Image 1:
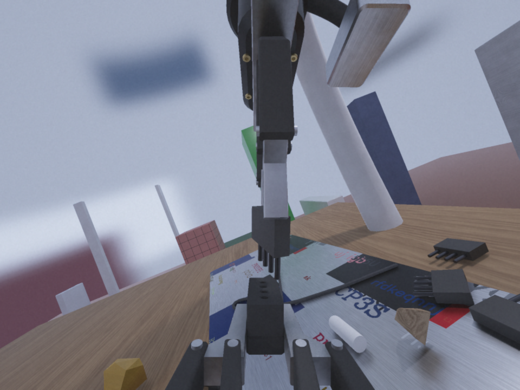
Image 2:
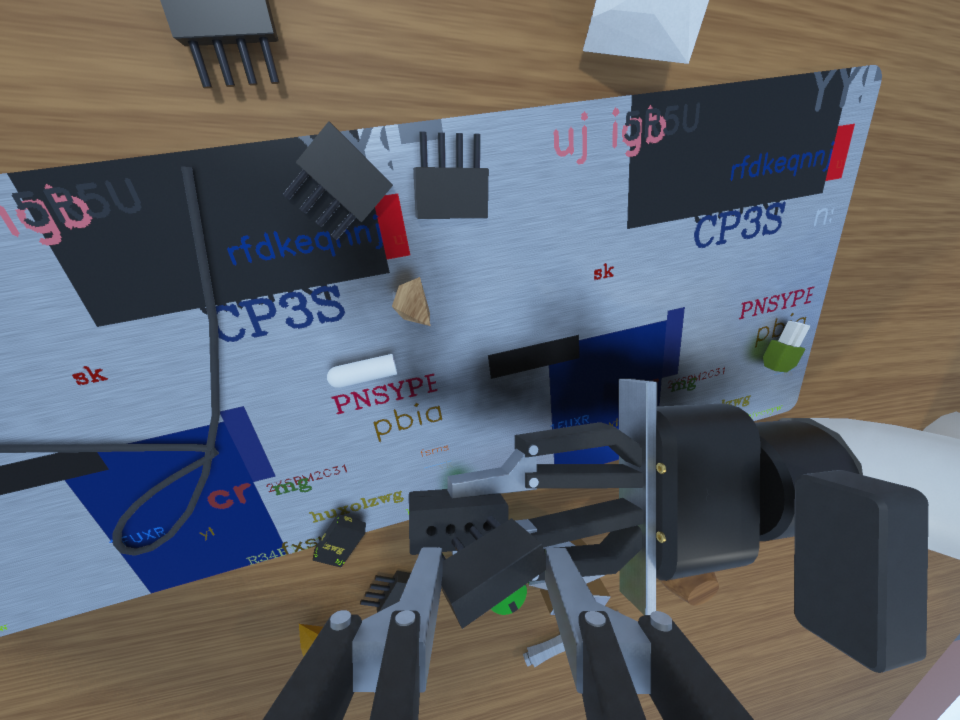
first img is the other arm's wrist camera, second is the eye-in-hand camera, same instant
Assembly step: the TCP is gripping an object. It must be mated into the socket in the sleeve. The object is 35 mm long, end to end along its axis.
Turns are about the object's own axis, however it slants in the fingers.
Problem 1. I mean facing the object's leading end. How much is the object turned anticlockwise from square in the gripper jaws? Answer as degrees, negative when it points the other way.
-22

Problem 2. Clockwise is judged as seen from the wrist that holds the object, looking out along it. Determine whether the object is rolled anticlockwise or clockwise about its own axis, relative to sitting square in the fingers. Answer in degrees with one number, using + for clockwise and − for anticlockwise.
-22

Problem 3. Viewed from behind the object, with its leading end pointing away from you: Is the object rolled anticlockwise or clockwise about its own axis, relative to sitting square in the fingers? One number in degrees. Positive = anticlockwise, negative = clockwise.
22

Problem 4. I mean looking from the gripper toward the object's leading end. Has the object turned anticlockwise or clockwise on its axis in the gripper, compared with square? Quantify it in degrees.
Anticlockwise, 22°
